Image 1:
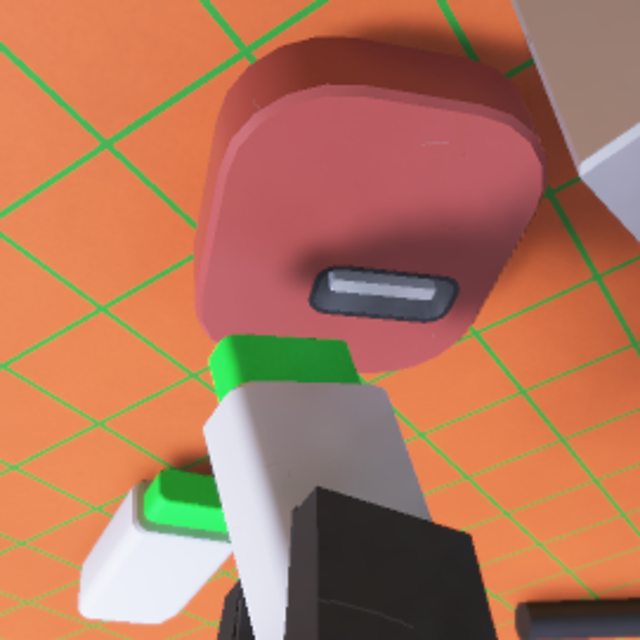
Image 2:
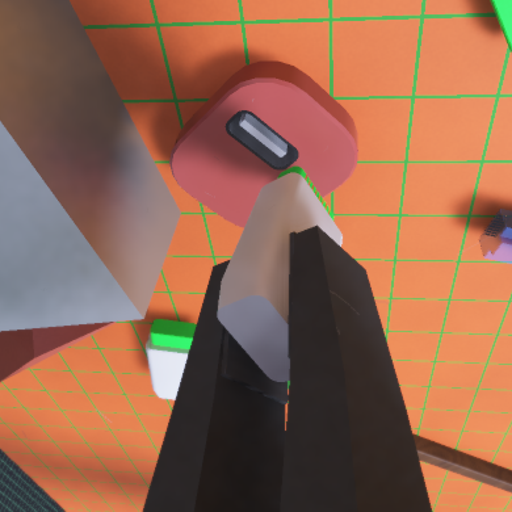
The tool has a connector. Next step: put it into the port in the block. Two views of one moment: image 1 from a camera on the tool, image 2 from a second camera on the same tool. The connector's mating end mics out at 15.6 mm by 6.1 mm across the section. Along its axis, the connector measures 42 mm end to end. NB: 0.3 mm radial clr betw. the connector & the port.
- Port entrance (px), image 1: [384, 295]
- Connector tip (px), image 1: [279, 351]
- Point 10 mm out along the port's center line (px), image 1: [397, 362]
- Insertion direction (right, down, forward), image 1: [-0.12, -0.83, 0.55]
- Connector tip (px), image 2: [306, 197]
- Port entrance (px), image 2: [262, 141]
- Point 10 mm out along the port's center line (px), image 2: [256, 169]
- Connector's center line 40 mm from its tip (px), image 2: [271, 330]
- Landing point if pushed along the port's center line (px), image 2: [308, 172]
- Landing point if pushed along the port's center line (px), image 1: [273, 292]
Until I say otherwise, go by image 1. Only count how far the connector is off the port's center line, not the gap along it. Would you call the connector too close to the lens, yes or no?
Yes
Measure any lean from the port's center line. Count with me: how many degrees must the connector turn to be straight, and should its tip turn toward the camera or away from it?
8.5 degrees, away from the camera.
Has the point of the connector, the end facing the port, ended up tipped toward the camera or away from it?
Toward the camera
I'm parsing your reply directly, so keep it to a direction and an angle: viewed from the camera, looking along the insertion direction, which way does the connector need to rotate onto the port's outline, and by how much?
counterclockwise 12.2°
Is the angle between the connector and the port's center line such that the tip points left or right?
Left
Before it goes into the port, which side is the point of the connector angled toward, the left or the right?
It's angled toward the left.
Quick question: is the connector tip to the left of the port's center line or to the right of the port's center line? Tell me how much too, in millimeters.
Left, 12.6 mm
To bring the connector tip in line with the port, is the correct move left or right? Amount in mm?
Right, 12.6 mm
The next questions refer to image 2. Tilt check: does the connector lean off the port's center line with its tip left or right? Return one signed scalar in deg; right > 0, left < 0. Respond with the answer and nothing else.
6.0
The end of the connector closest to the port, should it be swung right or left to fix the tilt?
It should be swung left.
